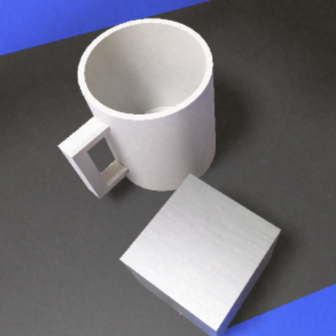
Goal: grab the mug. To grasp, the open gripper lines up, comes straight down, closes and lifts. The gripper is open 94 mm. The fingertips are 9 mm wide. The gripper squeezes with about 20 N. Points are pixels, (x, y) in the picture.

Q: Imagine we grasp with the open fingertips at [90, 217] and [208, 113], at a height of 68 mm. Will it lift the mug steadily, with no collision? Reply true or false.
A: false
